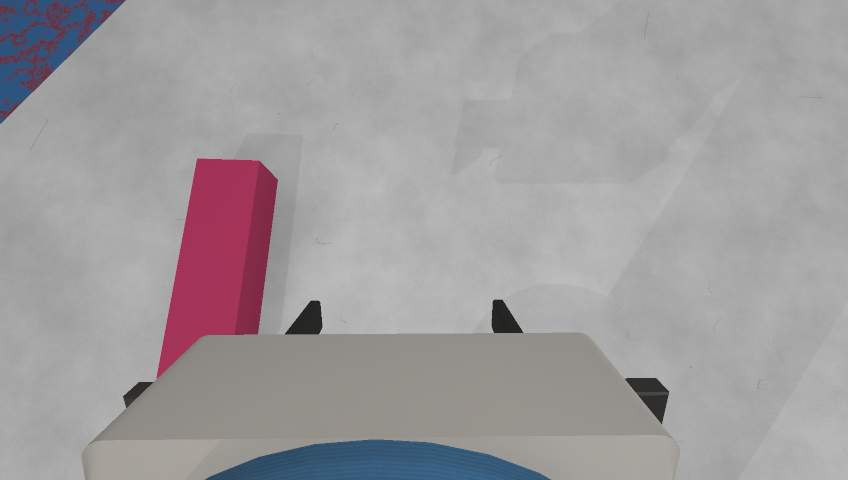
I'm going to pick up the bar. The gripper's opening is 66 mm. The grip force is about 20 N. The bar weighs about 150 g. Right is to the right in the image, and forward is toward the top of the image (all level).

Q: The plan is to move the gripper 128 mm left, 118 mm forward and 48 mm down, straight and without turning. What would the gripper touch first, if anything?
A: Nothing

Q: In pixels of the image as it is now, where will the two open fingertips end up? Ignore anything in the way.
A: (135, 110) and (249, 110)

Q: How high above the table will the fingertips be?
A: 54 mm

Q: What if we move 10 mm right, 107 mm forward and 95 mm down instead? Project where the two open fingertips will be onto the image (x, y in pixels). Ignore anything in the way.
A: (380, 163) and (474, 163)

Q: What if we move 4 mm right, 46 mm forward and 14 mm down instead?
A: (345, 212) and (490, 211)

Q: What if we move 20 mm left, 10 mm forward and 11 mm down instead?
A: (282, 291) and (438, 290)

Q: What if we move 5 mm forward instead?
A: (322, 302) and (491, 301)

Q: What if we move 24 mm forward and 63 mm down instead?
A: (353, 274) and (469, 274)

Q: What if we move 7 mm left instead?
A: (304, 314) and (475, 313)

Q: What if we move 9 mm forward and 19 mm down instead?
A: (333, 294) and (483, 293)

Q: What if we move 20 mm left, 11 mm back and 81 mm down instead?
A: (321, 337) and (432, 336)
